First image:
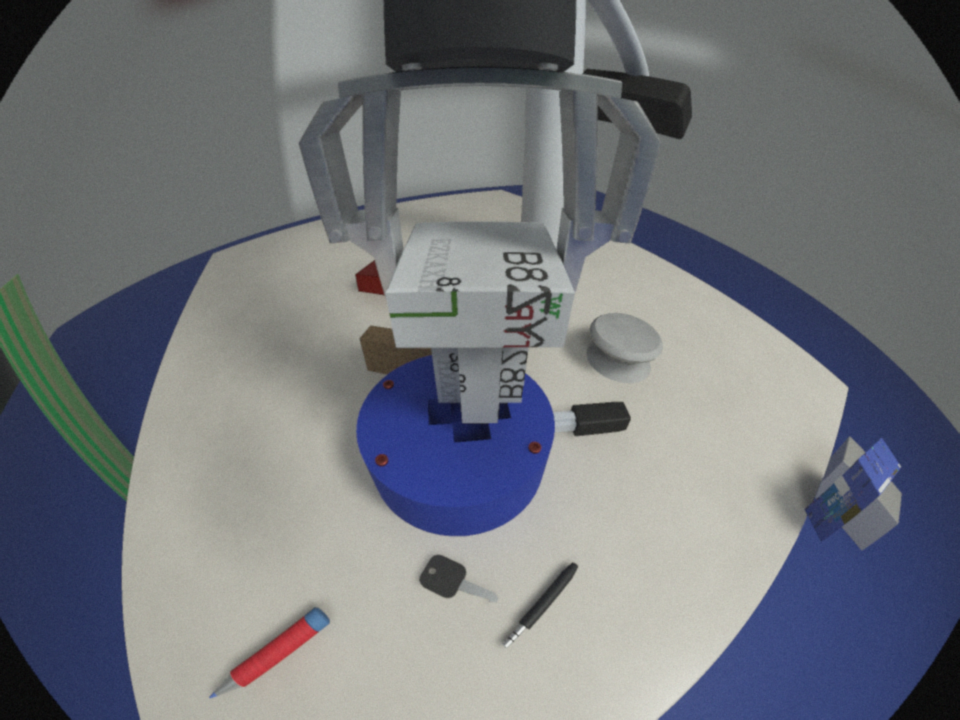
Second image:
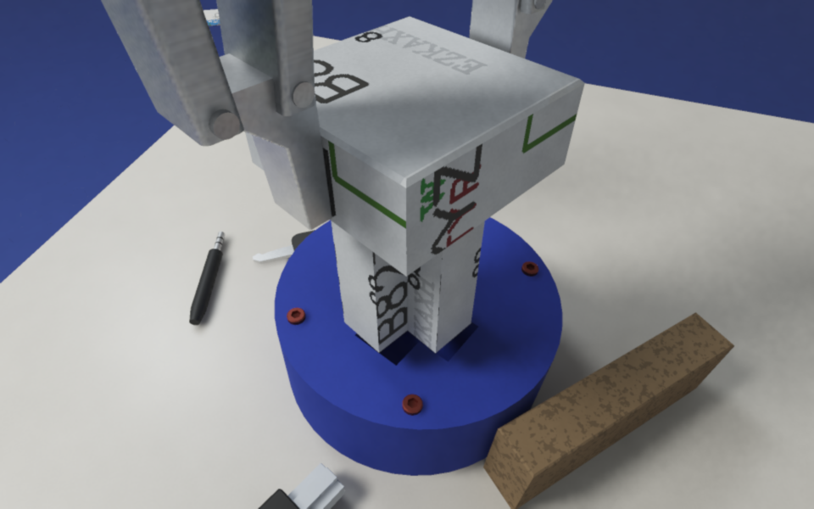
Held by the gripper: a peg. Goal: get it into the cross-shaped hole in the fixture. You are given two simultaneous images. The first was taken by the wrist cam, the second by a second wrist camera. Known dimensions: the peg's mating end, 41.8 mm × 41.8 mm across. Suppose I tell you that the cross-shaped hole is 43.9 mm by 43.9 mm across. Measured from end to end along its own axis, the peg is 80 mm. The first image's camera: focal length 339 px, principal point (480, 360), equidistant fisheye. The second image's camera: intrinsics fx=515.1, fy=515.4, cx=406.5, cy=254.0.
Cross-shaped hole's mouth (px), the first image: (468, 408)
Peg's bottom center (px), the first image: (479, 390)
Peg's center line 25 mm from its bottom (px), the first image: (479, 355)
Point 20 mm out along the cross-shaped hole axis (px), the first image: (468, 382)
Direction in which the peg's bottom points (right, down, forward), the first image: [0.00, 0.72, 0.69]
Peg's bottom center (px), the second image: (407, 302)
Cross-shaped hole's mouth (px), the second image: (414, 310)
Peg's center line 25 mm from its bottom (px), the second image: (407, 248)
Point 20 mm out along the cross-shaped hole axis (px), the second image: (417, 275)
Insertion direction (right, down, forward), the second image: [-0.04, 0.68, 0.73]
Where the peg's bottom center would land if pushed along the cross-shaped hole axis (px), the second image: (406, 323)
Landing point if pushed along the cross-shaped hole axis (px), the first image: (479, 406)
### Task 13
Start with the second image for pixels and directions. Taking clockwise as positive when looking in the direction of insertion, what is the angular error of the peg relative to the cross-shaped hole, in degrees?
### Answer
7°
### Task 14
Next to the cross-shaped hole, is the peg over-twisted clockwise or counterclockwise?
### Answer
clockwise
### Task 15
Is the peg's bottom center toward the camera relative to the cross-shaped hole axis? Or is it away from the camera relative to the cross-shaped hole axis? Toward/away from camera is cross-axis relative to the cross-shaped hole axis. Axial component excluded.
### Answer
Toward
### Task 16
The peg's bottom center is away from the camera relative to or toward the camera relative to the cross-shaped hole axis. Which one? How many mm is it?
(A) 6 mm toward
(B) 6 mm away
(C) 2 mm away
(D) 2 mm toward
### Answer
A
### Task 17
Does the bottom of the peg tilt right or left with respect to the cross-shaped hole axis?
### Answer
Right
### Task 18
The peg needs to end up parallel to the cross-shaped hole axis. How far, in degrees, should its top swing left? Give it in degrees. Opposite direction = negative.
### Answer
-2
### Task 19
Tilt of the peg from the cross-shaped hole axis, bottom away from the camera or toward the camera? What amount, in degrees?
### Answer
Toward, 3°
